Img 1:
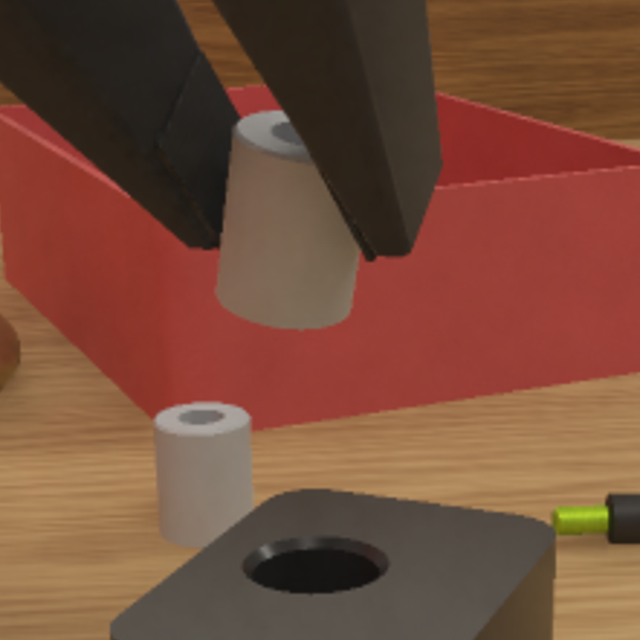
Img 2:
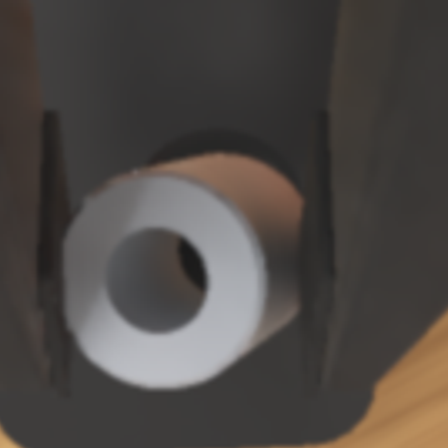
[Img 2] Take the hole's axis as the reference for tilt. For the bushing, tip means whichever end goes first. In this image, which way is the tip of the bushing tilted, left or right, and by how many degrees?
Right, 12.4 degrees

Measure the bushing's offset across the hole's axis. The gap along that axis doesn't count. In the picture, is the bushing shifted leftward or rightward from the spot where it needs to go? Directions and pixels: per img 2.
It's shifted rightward.

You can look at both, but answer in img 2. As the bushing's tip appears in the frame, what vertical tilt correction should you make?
Tip tilted up

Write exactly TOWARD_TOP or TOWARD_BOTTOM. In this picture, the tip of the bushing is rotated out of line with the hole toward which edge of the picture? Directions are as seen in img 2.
TOWARD_BOTTOM

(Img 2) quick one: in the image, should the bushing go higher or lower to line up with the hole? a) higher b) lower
b

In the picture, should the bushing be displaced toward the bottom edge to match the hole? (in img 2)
Yes

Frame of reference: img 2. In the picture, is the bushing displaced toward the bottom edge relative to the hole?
No
